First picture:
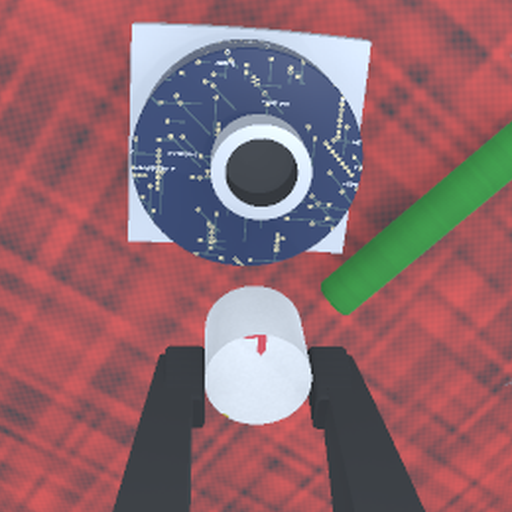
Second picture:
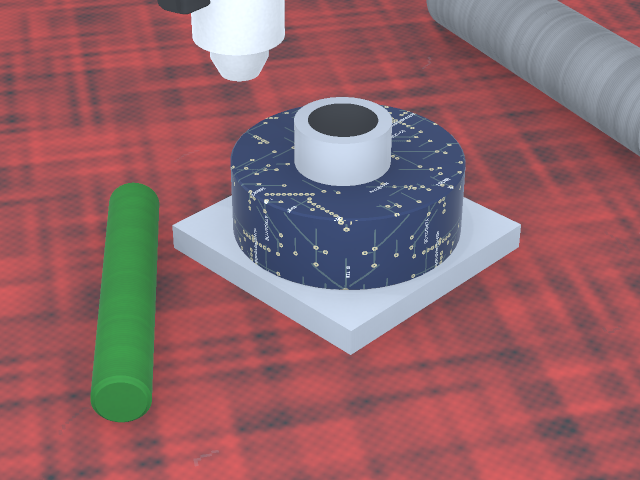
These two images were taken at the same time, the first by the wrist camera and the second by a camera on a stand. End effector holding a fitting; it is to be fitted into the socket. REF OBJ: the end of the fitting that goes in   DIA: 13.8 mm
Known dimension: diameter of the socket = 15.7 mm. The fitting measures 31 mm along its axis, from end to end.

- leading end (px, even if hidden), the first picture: (251, 308)
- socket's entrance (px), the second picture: (343, 119)

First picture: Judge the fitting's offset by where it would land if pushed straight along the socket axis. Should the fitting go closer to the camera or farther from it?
Closer

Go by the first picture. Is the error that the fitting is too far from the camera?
Yes
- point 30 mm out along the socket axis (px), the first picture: (272, 222)
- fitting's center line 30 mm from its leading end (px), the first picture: (258, 379)
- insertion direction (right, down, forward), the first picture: [0.01, -0.59, 0.81]
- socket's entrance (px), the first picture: (261, 173)
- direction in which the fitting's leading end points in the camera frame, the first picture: [0.01, -0.59, 0.81]
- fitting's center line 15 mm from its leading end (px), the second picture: (237, 13)
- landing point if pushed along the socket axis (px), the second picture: (240, 73)
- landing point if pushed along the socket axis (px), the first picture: (251, 308)
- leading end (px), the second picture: (240, 72)
